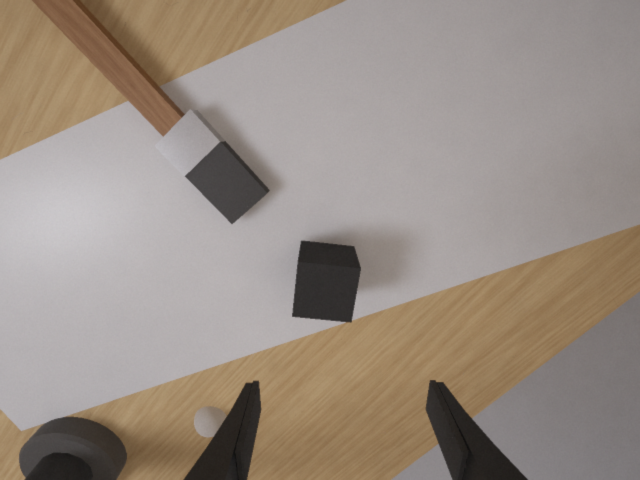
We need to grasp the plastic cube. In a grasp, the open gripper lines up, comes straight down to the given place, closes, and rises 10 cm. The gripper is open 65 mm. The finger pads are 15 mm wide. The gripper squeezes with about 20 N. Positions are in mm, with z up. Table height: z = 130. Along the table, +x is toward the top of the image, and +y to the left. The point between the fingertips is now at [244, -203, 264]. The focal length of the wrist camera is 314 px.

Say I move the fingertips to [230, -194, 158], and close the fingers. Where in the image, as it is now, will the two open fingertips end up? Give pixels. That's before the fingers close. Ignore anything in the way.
[275, 293] and [365, 293]

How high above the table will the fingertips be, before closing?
28 mm

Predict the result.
It's held firmly, and lifts cleanly.
